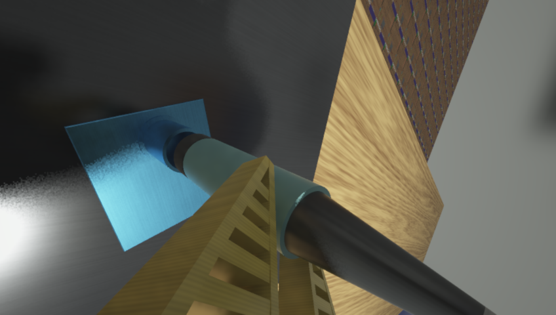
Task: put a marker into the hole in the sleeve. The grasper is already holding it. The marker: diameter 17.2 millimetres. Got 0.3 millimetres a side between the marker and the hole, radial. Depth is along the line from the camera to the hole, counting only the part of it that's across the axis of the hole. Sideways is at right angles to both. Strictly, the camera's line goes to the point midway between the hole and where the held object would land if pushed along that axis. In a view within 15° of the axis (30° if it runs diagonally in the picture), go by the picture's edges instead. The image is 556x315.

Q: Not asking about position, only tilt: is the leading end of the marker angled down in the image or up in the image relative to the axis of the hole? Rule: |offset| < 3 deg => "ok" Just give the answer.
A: ok

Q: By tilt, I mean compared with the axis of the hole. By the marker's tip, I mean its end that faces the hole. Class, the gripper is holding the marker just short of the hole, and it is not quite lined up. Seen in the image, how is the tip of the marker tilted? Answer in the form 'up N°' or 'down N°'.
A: up 2°

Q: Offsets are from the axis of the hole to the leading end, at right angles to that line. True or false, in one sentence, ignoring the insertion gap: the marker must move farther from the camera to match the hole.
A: True, it must move farther from the camera.

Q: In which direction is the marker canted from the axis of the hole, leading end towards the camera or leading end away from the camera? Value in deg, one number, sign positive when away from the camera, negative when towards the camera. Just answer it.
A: 1

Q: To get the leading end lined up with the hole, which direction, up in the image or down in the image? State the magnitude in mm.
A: 0 mm

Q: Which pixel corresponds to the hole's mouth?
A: (186, 151)

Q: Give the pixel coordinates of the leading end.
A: (195, 154)

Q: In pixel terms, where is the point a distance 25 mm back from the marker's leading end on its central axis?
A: (229, 175)

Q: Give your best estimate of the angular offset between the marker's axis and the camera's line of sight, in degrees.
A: 29

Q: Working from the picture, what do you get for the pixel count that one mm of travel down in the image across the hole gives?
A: 2.3

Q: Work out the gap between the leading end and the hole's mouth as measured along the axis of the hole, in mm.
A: 15

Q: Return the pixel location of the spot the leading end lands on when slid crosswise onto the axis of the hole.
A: (203, 160)

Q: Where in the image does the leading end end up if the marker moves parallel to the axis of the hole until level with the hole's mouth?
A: (179, 146)

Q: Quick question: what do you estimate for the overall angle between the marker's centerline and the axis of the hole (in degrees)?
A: 2
